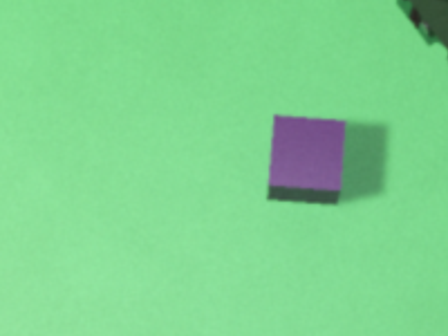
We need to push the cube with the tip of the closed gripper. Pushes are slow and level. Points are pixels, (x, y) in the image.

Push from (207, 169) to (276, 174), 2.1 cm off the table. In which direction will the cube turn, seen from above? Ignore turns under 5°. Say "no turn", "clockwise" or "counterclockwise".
counterclockwise
